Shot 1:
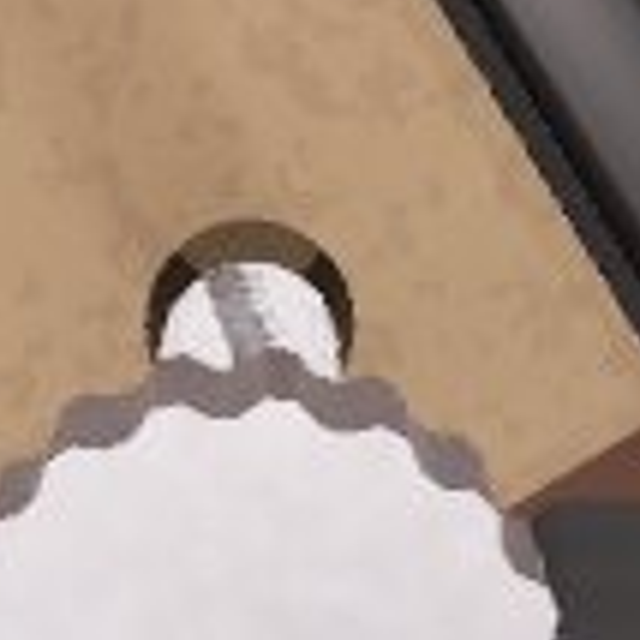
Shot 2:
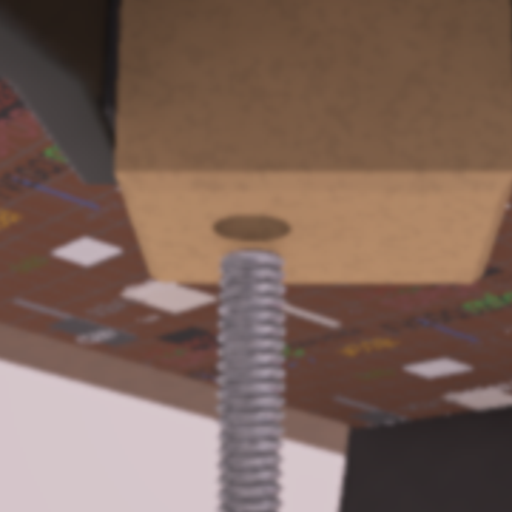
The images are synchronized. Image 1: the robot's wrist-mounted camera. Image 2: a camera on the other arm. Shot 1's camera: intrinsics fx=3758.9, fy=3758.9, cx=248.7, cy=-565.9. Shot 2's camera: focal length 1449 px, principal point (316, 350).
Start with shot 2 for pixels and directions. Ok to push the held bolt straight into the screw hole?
Yes. It's lined up and straight, so push it straight in.
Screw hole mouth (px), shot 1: (249, 324)
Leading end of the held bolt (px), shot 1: (250, 348)
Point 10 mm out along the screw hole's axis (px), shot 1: (249, 385)
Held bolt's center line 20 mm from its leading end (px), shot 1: (248, 484)
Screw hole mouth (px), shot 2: (252, 228)
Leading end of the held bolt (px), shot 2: (252, 258)
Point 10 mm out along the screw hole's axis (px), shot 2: (250, 335)
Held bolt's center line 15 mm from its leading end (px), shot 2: (250, 423)
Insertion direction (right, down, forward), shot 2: [0.00, -0.96, 0.27]
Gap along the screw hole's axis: 3 mm
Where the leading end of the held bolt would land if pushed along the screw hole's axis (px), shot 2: (252, 227)
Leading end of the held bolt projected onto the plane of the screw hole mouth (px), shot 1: (250, 331)
